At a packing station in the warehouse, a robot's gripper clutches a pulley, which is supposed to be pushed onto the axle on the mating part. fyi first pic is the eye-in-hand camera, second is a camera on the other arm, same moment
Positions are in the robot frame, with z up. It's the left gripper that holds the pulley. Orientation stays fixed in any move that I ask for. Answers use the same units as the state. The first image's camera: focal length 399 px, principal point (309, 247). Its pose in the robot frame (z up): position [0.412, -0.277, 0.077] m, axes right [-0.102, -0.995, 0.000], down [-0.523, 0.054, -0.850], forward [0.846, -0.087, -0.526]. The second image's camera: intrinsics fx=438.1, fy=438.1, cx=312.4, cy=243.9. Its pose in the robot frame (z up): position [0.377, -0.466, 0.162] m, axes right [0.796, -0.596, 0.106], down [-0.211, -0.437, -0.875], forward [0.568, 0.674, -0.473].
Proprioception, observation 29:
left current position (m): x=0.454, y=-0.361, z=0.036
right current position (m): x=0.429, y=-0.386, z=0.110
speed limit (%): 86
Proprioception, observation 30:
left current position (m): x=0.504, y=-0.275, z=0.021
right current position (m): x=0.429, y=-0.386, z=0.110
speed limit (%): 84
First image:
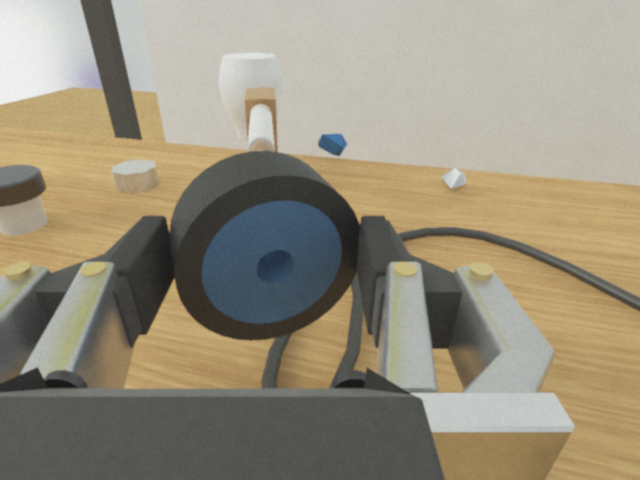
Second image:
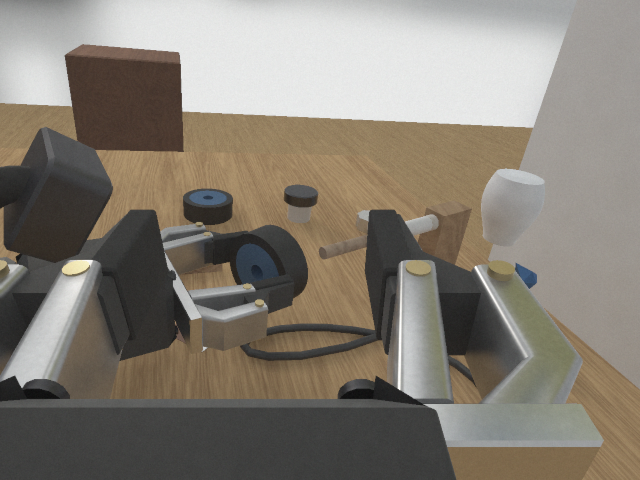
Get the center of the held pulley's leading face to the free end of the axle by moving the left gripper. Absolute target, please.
x=0.539, y=-0.276, z=0.019
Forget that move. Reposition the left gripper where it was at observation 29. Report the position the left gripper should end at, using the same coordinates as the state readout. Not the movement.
x=0.454, y=-0.361, z=0.036
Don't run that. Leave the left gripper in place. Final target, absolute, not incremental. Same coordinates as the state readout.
x=0.504, y=-0.275, z=0.021
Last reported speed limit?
84%
